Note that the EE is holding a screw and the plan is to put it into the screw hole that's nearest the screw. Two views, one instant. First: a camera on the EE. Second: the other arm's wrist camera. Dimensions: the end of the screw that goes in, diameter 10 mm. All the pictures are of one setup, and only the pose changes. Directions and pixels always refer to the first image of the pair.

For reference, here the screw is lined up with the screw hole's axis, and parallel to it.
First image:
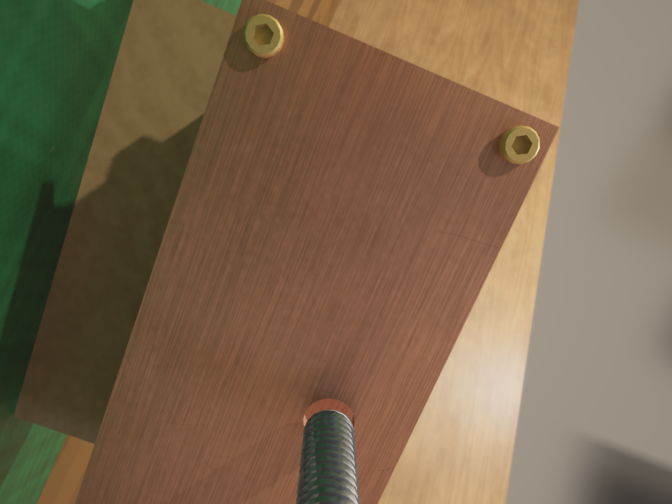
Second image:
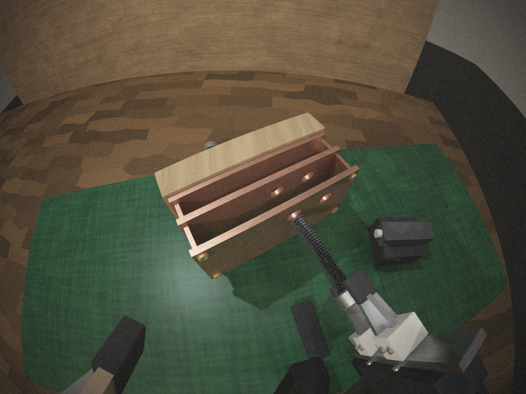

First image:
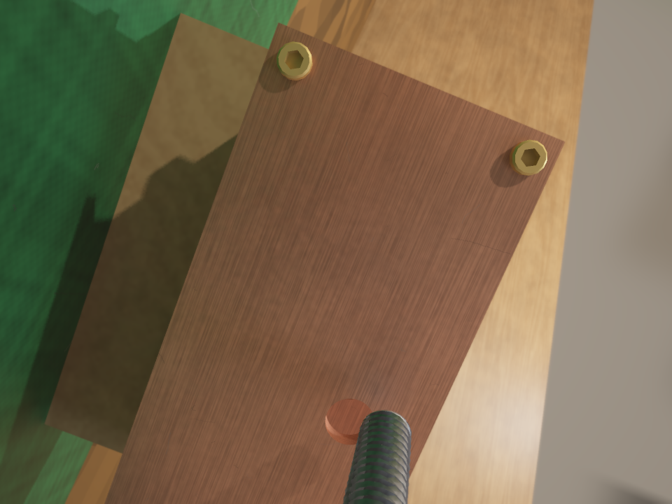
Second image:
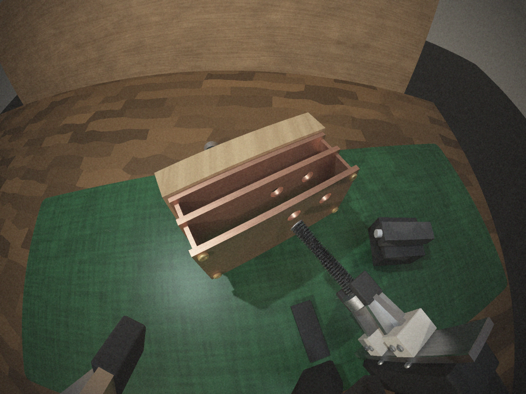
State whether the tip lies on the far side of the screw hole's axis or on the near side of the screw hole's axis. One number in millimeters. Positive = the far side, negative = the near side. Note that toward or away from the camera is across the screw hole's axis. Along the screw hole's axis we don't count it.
-1.7
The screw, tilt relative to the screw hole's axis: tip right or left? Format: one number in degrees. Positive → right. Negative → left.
10
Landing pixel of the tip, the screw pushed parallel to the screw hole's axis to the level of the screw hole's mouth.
[382, 411]

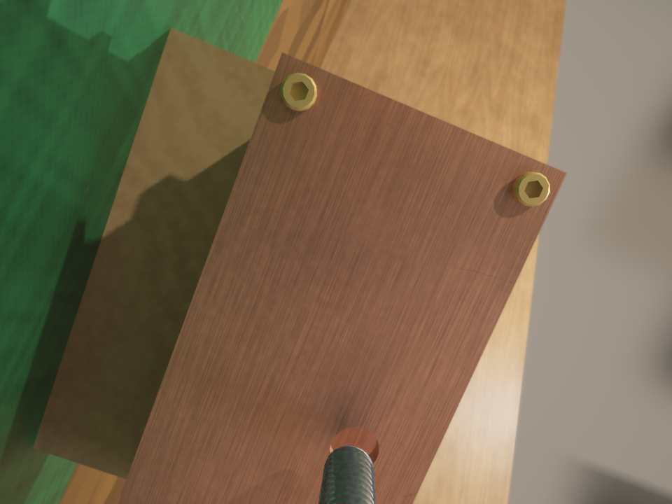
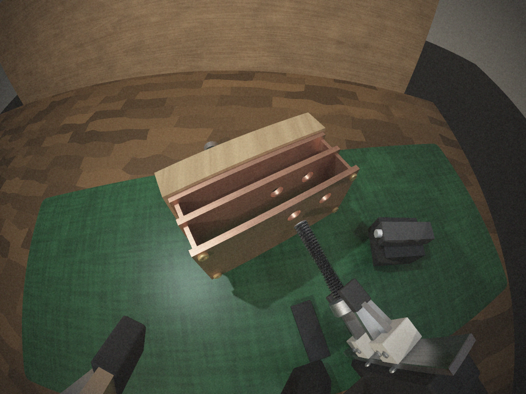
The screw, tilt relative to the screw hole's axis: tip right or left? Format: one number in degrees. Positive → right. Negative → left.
4
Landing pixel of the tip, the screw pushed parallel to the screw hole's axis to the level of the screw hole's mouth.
[347, 449]

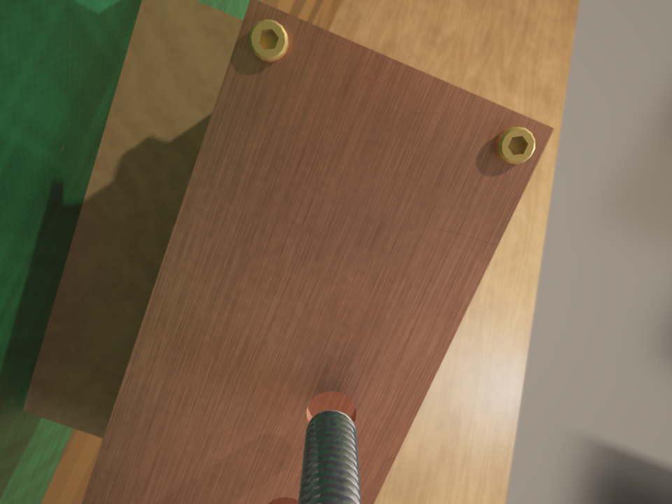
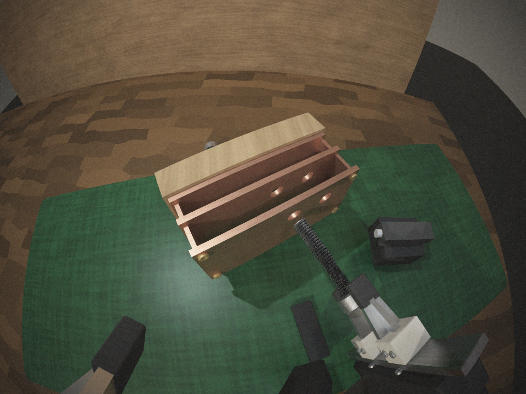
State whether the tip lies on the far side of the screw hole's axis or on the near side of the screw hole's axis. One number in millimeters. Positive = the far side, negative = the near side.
0.0
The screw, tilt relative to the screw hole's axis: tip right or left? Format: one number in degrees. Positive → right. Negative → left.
0
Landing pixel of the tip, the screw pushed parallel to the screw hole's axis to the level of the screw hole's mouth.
[331, 414]
